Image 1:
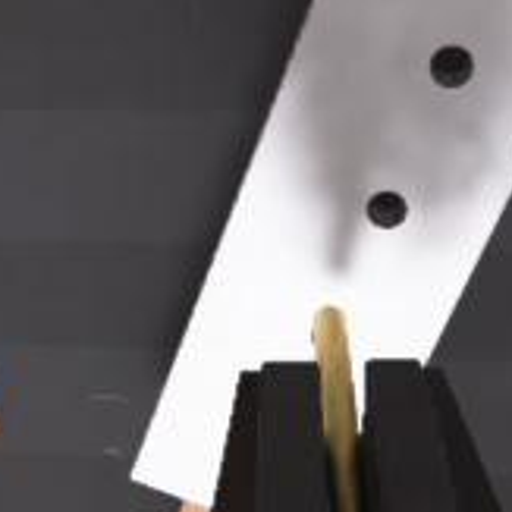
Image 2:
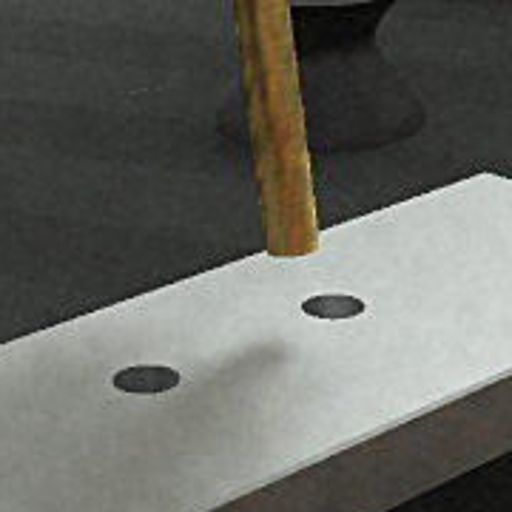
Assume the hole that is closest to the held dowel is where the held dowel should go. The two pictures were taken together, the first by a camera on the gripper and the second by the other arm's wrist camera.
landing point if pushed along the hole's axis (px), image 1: (333, 294)

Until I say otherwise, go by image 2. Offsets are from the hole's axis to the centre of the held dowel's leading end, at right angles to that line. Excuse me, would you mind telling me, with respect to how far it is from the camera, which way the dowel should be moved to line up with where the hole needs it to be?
Farther from the camera
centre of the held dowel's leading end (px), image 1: (329, 320)

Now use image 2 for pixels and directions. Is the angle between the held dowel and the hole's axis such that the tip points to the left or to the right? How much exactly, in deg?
6 deg right

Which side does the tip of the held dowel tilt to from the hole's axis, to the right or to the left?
right
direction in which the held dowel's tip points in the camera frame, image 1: [0.00, -0.38, 0.93]
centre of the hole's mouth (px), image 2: (333, 306)
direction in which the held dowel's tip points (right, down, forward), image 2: [0.13, 0.97, 0.19]
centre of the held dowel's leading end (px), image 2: (292, 248)
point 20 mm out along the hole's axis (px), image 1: (319, 408)

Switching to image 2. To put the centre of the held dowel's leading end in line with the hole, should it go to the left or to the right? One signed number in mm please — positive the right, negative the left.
+4

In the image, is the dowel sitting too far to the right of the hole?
No
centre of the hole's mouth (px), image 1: (329, 337)
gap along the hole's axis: 8 mm
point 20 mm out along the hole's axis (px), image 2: (329, 103)
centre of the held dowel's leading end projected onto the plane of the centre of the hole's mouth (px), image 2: (294, 334)
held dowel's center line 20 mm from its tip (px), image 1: (336, 394)
